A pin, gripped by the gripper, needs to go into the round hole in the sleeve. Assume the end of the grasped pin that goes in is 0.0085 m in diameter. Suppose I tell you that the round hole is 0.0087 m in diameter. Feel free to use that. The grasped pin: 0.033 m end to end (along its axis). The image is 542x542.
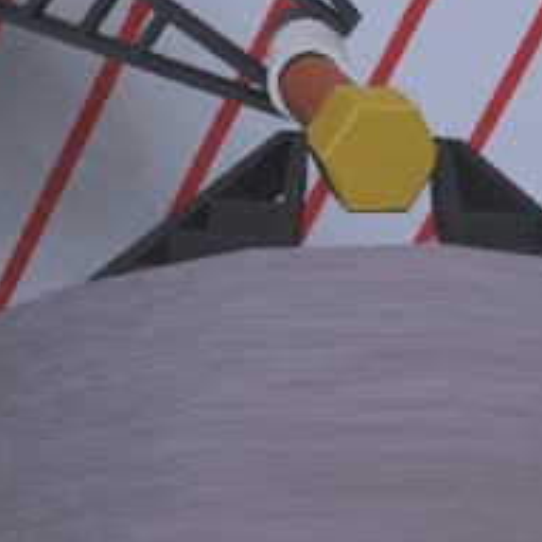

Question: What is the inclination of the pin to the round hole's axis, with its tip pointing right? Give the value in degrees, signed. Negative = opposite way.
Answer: -12
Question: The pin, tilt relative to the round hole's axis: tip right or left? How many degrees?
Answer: left, 12°
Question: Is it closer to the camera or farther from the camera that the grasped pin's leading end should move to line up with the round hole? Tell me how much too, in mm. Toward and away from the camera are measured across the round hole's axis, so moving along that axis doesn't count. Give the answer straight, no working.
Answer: farther, 0.6 mm
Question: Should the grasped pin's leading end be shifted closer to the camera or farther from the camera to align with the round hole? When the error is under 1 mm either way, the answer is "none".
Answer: none
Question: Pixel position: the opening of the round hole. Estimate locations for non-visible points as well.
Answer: [310, 83]
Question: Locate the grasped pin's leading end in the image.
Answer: [310, 87]
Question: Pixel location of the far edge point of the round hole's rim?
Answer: [314, 114]
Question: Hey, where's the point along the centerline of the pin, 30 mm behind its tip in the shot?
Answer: [375, 152]
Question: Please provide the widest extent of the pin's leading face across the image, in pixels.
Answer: 58 px
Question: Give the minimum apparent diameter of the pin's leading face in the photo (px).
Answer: 54 px
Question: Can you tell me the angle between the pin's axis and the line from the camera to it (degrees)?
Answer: 19°
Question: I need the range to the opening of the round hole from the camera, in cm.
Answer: 18.4 cm
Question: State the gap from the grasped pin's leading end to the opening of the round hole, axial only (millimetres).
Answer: 4.7 mm
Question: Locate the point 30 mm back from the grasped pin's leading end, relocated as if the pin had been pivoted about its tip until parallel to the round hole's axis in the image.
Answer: [320, 161]
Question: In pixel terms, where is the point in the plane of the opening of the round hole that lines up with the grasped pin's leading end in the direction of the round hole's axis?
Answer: [309, 78]
